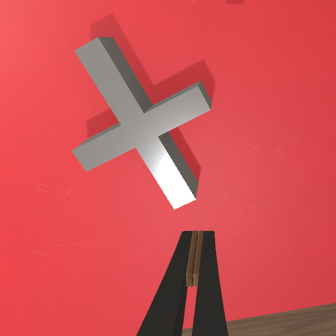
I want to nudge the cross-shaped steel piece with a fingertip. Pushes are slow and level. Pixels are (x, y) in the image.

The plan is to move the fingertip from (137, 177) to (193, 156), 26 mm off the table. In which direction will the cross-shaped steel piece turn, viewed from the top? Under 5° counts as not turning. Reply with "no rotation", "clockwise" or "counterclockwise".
counterclockwise

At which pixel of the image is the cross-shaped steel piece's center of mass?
(144, 125)

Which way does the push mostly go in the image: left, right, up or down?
right
